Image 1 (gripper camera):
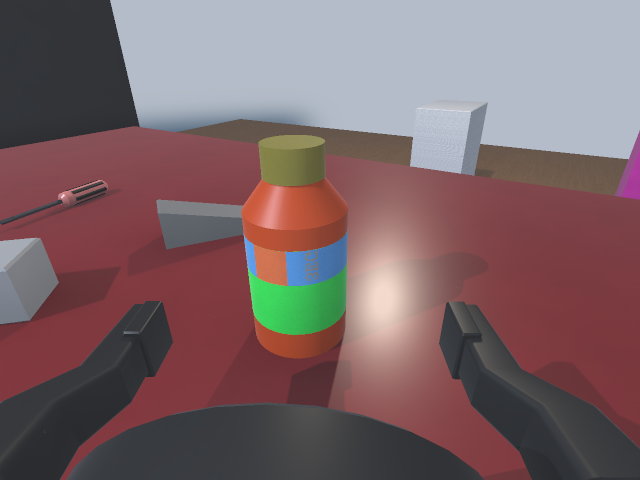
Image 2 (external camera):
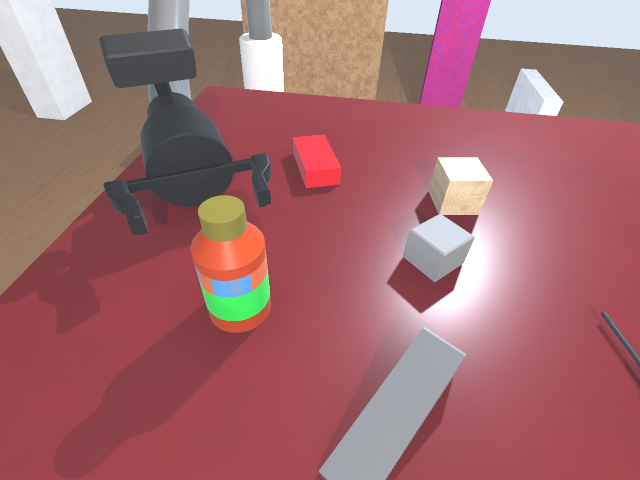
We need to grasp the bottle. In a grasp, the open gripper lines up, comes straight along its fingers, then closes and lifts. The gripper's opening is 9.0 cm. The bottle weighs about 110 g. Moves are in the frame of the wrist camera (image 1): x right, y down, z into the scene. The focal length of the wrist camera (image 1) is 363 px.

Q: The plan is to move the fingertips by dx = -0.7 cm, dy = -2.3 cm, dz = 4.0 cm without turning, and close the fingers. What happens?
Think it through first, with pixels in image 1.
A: Open fingertips: [191, 249] and [395, 248]
Their height above the table: 5.5 cm
Way in: clear.
The fingers overlap it by 0.9 cm from their tips.
They only catch its edge, so the first finger pushes it aside.
Answer: A finger catches its edge, and pushes it aside.
